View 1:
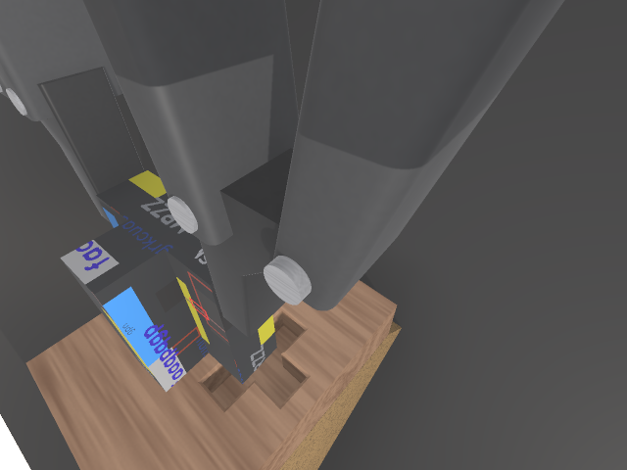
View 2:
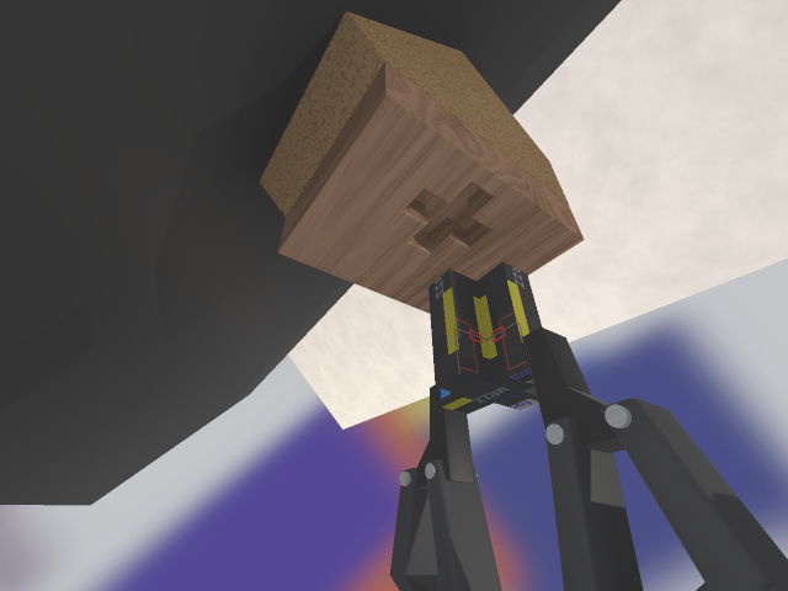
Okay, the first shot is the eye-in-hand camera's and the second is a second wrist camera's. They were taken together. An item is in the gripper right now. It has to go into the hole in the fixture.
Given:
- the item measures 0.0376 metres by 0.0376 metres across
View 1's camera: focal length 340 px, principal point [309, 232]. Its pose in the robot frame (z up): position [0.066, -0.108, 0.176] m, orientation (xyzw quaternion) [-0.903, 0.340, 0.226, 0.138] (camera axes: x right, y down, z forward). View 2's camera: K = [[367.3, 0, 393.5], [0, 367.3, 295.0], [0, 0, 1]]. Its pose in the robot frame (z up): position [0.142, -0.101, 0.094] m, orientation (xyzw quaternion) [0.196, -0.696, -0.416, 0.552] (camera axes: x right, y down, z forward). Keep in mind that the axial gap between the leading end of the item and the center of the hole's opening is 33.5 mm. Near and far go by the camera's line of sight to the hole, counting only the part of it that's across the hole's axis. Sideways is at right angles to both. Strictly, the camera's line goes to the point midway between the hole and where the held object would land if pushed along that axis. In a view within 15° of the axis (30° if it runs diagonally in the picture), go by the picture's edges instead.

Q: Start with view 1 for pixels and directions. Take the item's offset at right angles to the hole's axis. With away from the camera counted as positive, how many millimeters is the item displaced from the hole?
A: -3.3 mm

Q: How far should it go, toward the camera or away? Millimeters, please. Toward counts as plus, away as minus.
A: -3.3 mm

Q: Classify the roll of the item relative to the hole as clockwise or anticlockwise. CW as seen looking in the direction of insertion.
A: anticlockwise

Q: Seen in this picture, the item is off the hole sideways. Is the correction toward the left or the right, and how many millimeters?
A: Toward the right, 9.5 mm
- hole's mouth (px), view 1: [256, 353]
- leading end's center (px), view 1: [212, 323]
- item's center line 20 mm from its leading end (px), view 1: [195, 277]
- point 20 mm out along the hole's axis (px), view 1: [248, 325]
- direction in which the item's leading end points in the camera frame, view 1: [0.00, 0.72, 0.69]
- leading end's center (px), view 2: [477, 295]
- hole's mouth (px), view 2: [449, 221]
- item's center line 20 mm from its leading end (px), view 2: [485, 341]
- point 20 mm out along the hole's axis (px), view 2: [455, 257]
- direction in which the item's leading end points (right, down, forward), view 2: [0.00, -0.80, 0.60]
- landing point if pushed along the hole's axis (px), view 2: [465, 232]
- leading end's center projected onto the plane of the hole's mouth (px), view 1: [233, 373]

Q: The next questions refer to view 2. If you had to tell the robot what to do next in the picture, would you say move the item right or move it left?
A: I'd say move it left.

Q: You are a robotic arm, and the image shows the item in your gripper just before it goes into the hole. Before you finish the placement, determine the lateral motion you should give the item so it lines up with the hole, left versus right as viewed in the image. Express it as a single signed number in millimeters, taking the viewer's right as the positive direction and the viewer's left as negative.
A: -5.9 mm

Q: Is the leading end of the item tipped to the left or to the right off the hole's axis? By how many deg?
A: 1 degree right

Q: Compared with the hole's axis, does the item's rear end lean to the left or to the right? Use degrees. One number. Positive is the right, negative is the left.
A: -1
